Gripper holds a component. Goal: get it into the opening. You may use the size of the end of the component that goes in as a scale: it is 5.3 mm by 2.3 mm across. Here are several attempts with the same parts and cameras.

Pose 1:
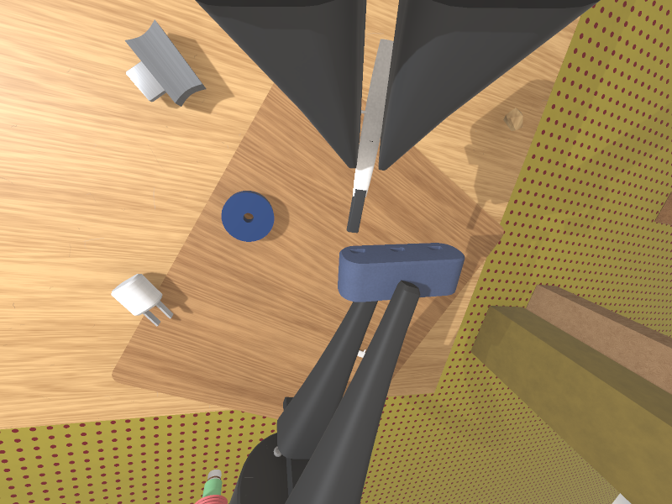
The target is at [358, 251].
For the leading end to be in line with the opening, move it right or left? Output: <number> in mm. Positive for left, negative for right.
-2.9

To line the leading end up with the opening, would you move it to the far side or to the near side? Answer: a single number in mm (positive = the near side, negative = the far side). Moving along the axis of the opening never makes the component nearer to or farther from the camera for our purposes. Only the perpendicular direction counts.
10.8

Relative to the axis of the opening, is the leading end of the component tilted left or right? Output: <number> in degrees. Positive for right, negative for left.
-6

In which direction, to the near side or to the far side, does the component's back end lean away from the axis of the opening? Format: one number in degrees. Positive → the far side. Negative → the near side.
2
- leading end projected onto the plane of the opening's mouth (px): [352, 240]

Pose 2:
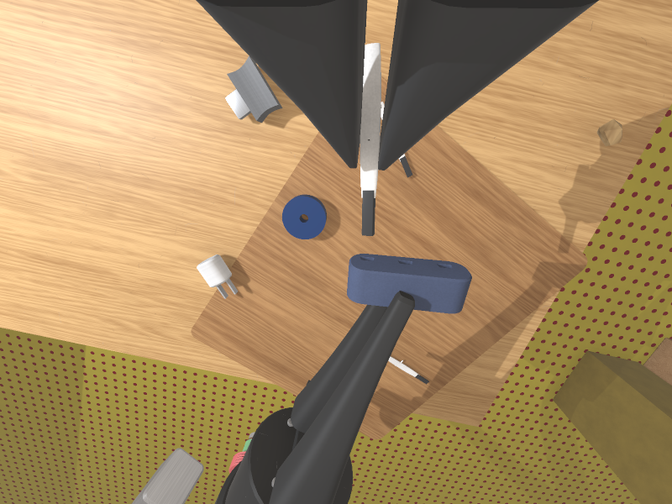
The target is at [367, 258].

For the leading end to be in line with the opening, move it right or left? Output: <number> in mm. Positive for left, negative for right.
-0.8

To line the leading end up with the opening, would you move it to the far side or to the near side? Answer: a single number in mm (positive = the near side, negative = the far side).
-3.0

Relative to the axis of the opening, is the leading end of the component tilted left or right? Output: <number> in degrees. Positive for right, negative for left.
4

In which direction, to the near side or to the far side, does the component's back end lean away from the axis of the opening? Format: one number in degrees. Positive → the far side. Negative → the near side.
8
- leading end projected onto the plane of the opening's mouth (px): [364, 261]

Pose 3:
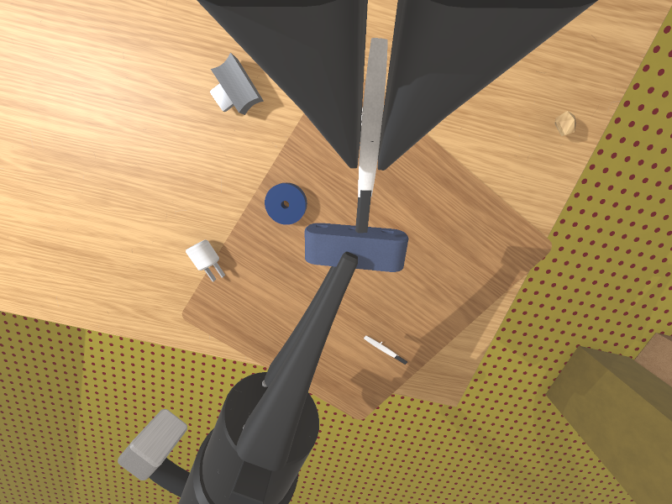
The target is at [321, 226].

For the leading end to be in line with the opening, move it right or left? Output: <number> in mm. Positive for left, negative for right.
19.0

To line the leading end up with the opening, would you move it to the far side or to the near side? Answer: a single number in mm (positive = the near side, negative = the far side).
-20.3

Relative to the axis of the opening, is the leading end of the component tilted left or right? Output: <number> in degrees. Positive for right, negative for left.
0

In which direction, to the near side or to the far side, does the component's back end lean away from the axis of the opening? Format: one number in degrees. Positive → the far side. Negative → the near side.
0
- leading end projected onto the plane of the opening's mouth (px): [360, 244]

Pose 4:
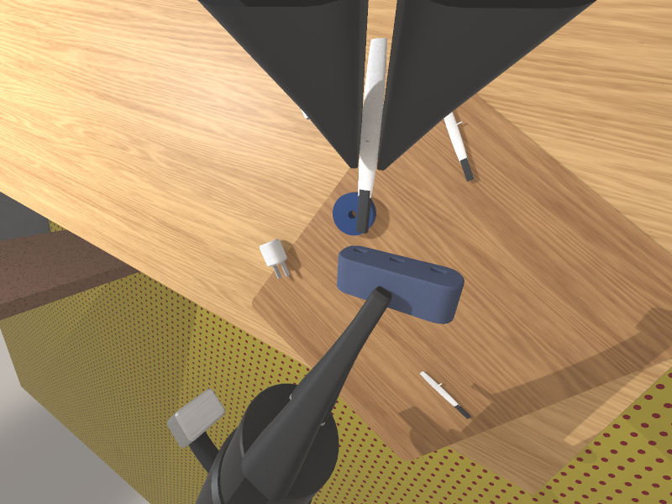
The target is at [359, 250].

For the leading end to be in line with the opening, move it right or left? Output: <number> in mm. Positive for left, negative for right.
0.0

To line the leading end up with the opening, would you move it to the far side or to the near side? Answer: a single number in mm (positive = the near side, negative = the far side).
0.0

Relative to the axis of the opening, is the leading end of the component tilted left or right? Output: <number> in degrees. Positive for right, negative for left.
0

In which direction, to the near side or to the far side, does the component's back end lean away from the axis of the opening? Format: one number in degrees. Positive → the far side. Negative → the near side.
0
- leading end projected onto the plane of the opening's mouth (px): [359, 250]

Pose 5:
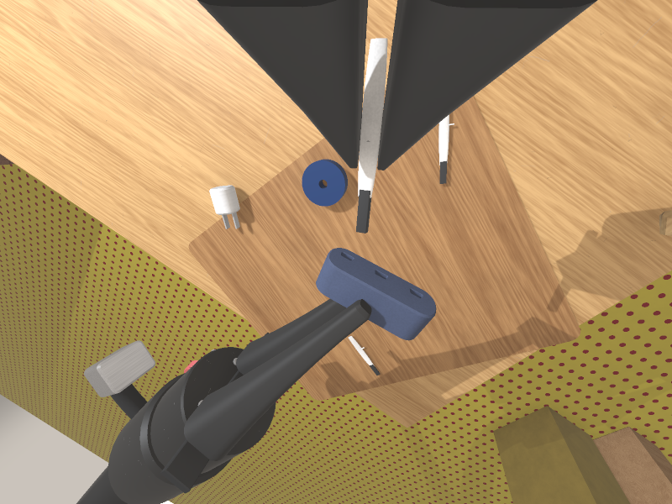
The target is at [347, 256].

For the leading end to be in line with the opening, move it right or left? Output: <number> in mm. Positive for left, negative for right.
0.9

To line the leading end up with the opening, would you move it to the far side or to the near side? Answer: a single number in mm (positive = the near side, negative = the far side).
4.6

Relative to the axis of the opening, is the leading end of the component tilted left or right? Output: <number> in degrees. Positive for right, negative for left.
20

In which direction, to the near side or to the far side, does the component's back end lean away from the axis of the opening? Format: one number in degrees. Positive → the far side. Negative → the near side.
6
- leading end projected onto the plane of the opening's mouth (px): [351, 252]
